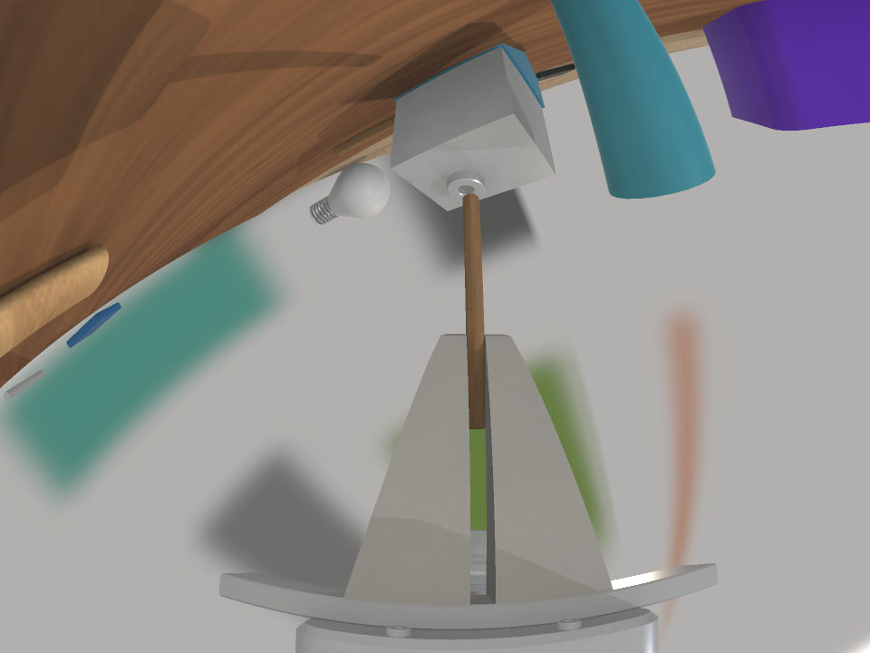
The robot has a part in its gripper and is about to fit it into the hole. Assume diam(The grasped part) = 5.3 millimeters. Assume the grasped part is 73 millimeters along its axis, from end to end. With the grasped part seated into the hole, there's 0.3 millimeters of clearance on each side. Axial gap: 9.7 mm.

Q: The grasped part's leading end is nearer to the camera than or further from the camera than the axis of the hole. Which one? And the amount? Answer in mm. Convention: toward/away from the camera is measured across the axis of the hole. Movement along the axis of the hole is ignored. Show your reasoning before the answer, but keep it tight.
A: Tip at (470, 197), hole at (465, 190)
Gap along the axis ≈ 9.7 mm
Pushed straight in, it lands at (469, 174)
Its miss has a component of 16.4 px nearer to the camera
Scale that way ≈ 1.66 px/mm
Offset = 16.4 / 1.66 = 9.9 mm
Final answer: nearer, 9.9 mm

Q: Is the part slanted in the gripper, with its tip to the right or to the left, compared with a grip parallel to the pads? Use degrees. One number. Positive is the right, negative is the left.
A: -1

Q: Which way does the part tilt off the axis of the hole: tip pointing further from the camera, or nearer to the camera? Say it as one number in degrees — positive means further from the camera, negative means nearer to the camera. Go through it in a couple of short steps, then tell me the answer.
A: If it were straight, the part would be seen about 56° from end-on
It's seen about 57° from end-on
Its tail end leans 57 - 56 = 1° further from the camera, so its tip points nearer to the camera
Final answer: -1
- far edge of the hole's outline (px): (466, 195)
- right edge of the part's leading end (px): (477, 196)
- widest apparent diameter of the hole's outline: 16 px
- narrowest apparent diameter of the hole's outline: 9 px
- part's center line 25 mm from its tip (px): (473, 266)
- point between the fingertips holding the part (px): (474, 339)
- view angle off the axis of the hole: 55°
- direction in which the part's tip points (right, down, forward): [0.00, -0.97, 0.23]
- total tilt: 1°
